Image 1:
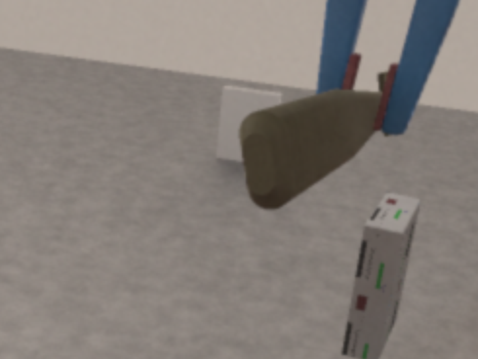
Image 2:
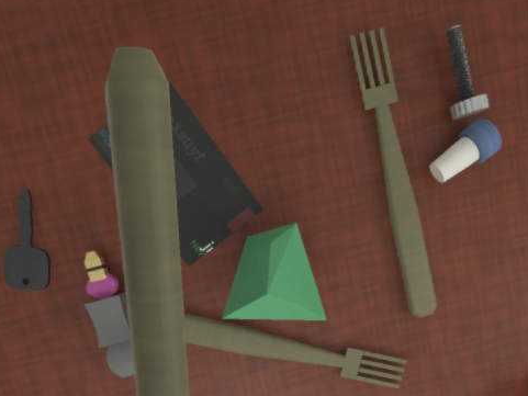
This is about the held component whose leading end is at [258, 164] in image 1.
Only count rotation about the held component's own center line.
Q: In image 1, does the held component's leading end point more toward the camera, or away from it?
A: toward
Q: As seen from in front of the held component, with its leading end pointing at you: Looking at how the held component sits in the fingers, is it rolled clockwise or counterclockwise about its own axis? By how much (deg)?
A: 22 deg counterclockwise
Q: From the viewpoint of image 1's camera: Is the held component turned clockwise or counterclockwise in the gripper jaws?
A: counterclockwise
